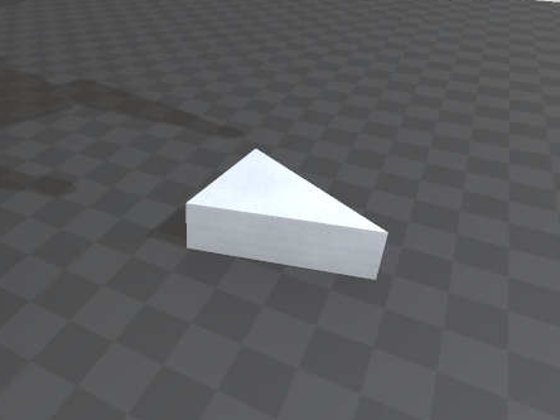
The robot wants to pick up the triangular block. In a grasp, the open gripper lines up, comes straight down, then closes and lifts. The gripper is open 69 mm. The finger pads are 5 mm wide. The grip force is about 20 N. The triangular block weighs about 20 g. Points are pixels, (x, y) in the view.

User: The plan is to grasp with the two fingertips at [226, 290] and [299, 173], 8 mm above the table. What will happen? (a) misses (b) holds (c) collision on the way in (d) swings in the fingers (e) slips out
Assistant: b
